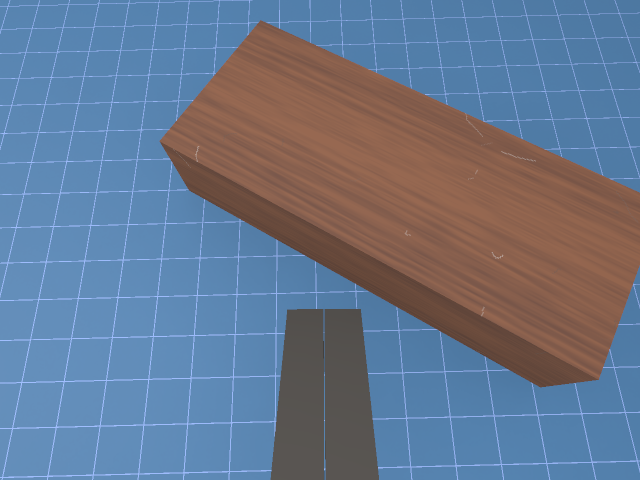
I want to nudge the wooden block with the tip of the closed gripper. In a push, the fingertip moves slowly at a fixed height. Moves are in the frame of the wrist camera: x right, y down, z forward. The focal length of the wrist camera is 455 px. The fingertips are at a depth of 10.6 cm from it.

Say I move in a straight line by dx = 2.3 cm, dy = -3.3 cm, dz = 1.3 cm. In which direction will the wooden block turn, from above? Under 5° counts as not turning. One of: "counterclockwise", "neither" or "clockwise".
counterclockwise

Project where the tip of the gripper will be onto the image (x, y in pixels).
(413, 195)

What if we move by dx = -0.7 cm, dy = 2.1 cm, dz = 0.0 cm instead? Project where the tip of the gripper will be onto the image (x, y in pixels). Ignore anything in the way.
(293, 423)

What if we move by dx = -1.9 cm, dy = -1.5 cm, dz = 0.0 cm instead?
(242, 268)

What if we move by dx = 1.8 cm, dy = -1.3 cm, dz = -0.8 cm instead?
(406, 281)
